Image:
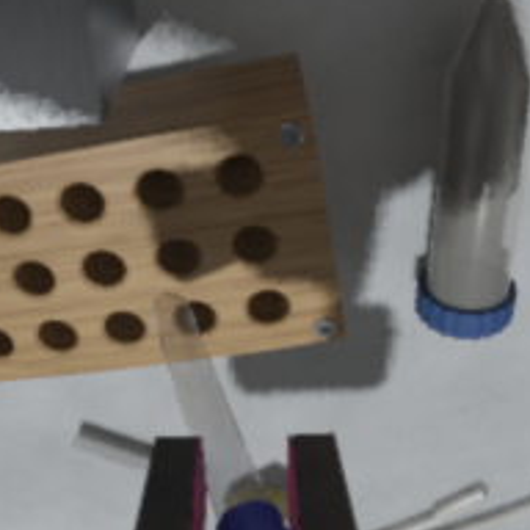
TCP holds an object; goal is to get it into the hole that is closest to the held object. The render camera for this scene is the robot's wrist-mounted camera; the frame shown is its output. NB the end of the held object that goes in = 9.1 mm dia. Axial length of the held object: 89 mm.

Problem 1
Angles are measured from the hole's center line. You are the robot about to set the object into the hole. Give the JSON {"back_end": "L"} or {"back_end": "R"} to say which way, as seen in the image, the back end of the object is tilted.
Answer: {"back_end": "R"}
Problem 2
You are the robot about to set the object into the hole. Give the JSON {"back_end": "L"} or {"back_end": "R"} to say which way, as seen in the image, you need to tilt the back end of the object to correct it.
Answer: {"back_end": "L"}
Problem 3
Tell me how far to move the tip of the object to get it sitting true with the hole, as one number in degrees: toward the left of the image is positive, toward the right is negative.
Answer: -13.6°
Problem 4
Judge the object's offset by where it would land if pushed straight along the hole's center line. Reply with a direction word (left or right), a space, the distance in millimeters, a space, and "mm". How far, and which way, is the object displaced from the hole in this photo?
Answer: left 2.0 mm
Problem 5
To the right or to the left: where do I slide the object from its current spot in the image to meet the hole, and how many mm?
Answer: To the right, 2.0 mm
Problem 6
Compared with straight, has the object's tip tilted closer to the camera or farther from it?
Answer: Farther from the camera.
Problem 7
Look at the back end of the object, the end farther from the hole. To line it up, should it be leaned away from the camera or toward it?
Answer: Away
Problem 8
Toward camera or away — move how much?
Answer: 5.6 mm toward the camera.
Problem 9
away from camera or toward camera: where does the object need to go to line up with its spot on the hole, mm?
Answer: toward camera, 5.6 mm
